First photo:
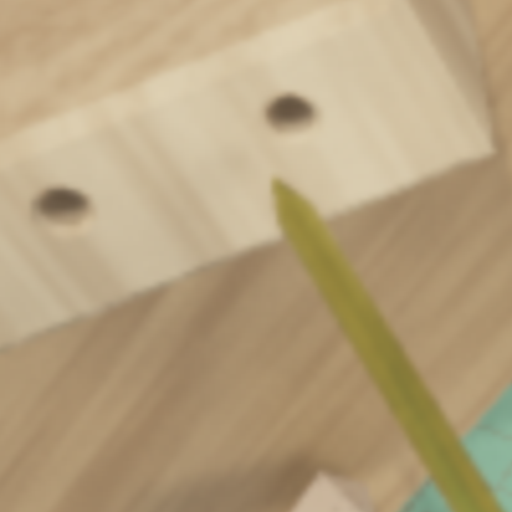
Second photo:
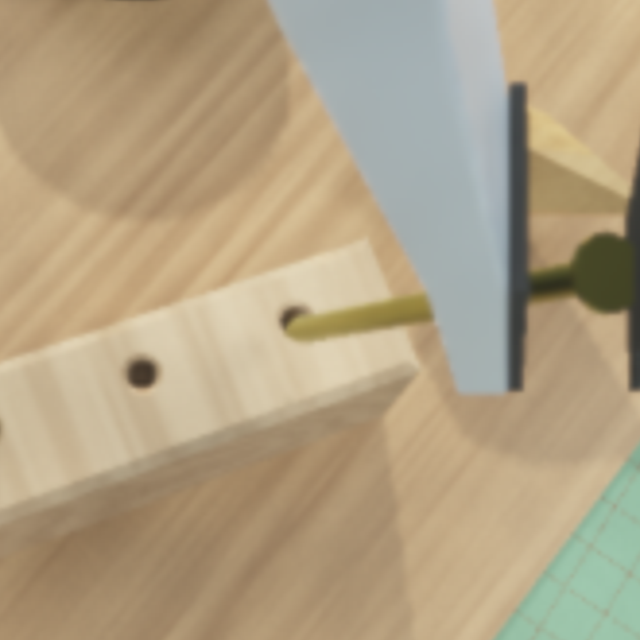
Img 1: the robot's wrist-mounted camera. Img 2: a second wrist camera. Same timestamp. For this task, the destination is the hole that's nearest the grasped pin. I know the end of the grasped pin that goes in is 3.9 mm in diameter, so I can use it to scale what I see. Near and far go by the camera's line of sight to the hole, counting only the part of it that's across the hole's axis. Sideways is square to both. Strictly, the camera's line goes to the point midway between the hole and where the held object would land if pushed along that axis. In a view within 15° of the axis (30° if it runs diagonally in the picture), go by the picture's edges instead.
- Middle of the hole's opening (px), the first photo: (290, 119)
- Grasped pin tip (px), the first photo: (273, 177)
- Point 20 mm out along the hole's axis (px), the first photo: (295, 237)
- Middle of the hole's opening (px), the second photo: (295, 320)
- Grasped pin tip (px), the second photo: (284, 333)
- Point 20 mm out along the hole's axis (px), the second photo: (310, 284)
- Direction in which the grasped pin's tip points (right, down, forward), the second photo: [-0.53, -0.01, 0.85]
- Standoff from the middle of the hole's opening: 4.9 mm
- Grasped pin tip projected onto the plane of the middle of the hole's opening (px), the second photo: (281, 341)
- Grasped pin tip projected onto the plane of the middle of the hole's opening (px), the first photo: (272, 149)
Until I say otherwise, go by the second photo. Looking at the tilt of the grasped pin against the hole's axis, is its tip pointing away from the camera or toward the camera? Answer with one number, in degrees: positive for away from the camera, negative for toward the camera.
0
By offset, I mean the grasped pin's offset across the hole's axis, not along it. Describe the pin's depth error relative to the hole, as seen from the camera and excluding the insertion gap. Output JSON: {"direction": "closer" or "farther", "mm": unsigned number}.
{"direction": "closer", "mm": 3.9}
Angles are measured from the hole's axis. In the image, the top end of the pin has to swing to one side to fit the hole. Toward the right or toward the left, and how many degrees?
Toward the left, 21°
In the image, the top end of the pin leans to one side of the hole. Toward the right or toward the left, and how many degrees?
Toward the right, 21°
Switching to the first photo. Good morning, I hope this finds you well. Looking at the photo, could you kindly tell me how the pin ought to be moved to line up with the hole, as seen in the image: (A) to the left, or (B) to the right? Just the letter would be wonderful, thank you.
B
